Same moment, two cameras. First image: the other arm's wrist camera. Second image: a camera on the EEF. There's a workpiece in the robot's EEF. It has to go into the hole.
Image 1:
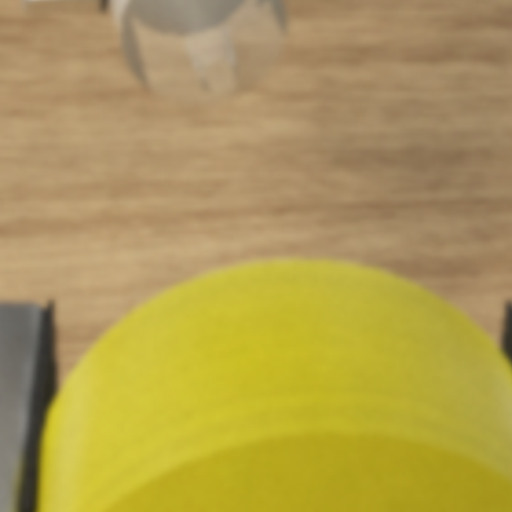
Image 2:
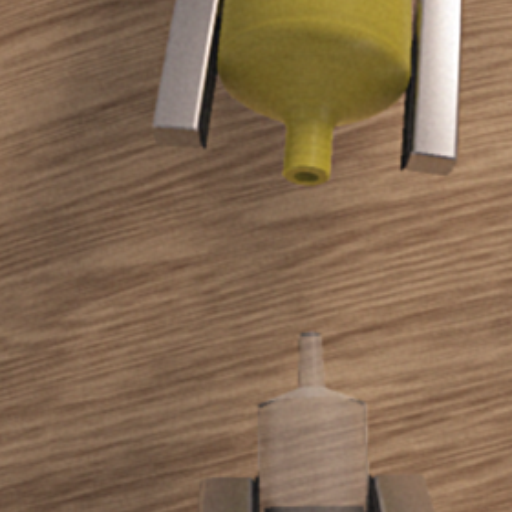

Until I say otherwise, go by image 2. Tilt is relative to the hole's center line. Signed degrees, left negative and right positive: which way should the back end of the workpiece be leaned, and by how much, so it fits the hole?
-5.1°

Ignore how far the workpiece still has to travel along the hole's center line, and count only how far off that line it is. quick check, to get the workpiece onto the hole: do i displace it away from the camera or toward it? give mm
away from the camera, 8 mm

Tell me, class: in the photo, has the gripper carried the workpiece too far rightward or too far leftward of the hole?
It has carried it too far rightward.

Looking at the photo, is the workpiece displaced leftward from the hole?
No
